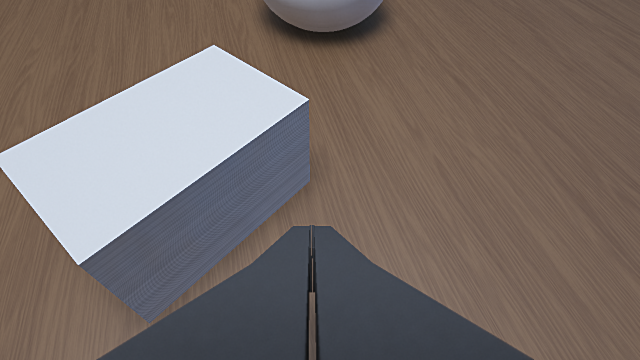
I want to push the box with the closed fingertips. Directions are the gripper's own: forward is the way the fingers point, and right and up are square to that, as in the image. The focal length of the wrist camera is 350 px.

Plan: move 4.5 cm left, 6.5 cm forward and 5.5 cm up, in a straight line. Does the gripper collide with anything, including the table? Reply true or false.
true
